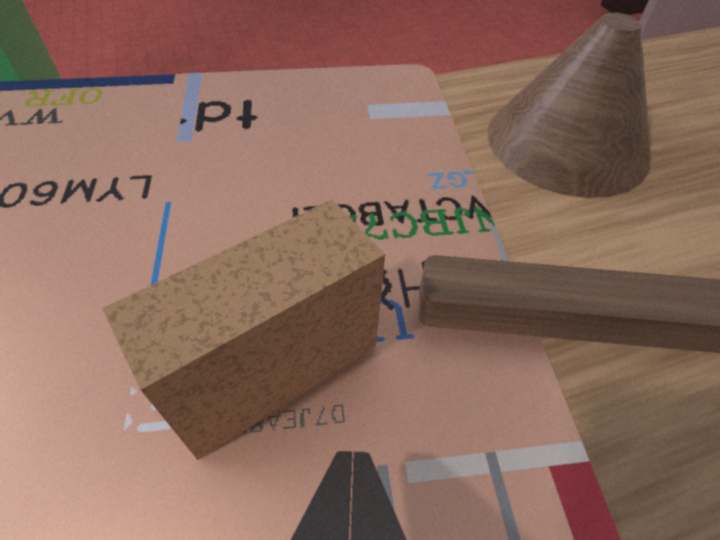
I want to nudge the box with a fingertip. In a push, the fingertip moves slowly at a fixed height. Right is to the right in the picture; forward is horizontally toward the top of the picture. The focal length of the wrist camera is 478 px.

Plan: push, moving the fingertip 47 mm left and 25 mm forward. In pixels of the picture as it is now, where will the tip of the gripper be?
(177, 361)

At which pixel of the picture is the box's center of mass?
(264, 330)

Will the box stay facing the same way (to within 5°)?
No.
